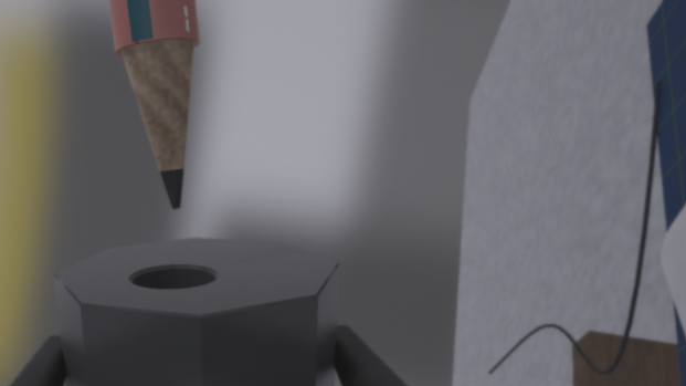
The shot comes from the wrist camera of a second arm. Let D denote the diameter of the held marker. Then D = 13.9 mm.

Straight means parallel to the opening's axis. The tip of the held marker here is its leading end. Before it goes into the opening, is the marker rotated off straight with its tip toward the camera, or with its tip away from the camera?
It's rotated with its tip toward the camera.
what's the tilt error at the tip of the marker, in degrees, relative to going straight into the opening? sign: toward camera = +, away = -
+7°
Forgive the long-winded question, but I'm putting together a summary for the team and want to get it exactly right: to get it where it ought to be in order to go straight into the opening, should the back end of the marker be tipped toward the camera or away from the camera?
Toward
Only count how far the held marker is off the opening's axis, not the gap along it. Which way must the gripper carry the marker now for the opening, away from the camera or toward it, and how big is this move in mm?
Toward the camera, 1.9 mm.
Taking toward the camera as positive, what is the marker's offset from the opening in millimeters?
-1.9 mm
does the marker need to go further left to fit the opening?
yes
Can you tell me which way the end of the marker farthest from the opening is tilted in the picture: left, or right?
Left
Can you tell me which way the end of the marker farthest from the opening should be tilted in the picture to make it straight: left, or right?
Right
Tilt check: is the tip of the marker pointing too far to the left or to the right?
right
